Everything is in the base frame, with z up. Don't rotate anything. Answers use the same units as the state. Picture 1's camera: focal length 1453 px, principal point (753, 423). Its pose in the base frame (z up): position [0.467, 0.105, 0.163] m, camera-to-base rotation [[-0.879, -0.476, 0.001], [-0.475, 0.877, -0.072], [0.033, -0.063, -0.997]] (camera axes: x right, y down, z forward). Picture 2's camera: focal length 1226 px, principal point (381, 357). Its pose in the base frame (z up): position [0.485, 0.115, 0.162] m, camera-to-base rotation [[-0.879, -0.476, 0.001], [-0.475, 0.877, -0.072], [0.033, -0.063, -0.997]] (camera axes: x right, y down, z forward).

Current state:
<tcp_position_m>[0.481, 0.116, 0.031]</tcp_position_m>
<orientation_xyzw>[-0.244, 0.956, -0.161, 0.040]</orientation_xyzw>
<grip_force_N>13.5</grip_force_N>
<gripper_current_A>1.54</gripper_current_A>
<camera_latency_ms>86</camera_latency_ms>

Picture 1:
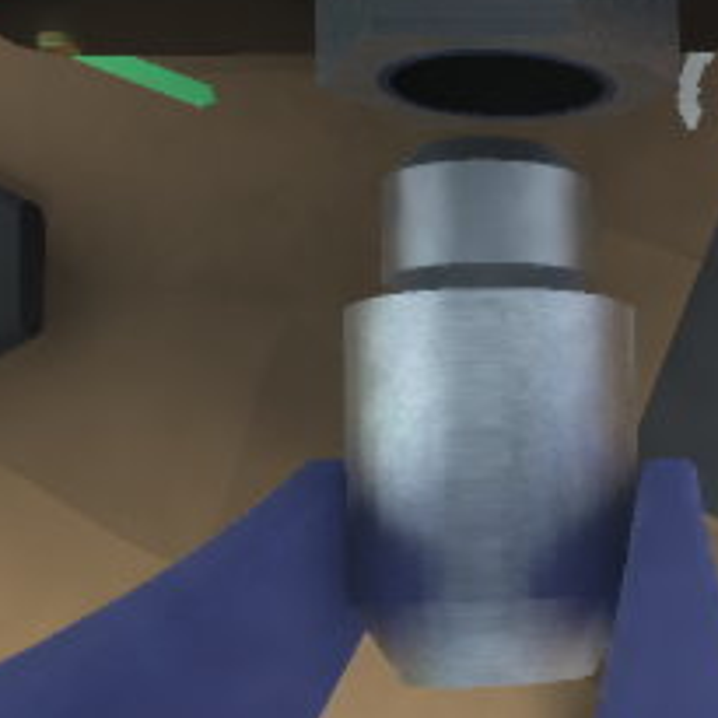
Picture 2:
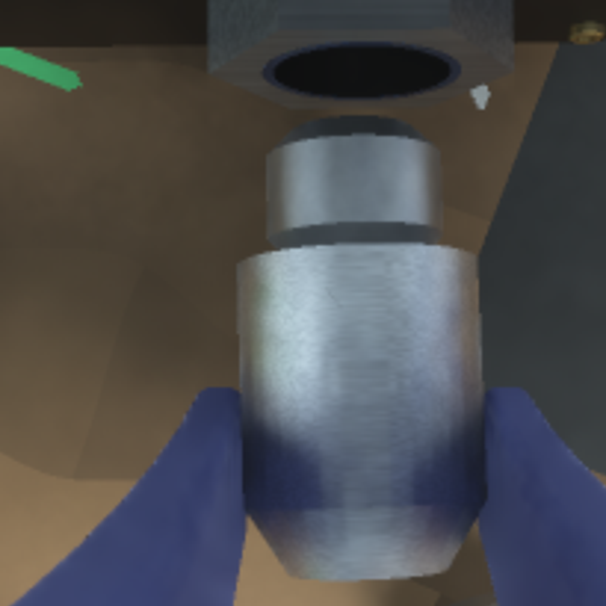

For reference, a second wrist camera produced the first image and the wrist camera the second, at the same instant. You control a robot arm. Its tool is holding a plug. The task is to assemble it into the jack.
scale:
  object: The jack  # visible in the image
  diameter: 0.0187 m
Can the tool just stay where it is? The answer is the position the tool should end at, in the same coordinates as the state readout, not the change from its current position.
[0.481, 0.116, 0.031]
